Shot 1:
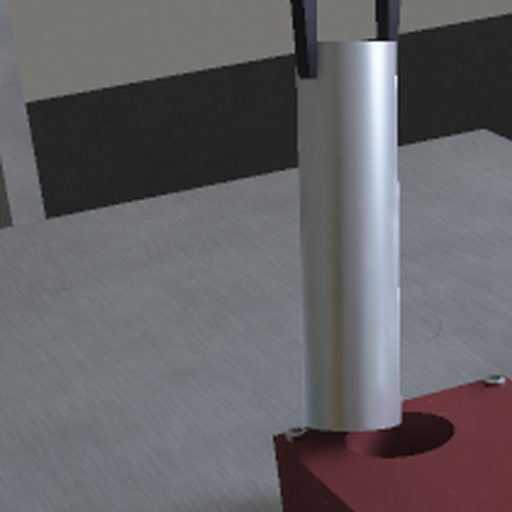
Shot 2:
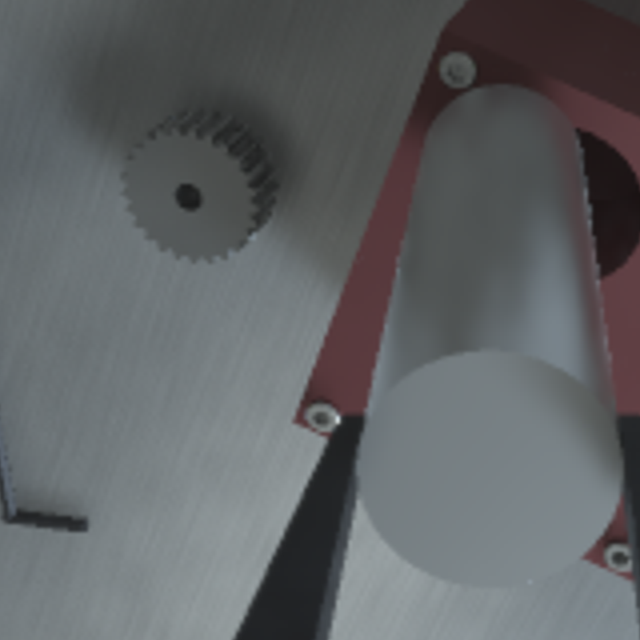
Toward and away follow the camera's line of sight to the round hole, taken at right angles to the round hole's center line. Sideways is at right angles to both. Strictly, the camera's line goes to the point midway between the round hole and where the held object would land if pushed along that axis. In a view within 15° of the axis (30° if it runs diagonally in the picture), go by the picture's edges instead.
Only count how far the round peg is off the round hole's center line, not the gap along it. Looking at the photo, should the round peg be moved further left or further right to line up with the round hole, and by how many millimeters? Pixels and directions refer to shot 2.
Further right, 12.3 mm
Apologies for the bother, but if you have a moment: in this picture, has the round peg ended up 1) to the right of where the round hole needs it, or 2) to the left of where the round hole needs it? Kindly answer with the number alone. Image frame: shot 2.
2
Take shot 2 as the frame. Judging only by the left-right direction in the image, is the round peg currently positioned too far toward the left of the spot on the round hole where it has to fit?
Yes
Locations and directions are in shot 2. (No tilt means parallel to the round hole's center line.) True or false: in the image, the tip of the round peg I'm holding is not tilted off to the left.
False
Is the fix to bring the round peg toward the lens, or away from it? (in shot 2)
Away from the lens, 5.0 mm.
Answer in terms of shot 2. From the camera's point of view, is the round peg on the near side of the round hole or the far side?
The near side.
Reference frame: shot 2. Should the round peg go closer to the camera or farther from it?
Farther
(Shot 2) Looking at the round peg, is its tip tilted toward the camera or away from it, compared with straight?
away
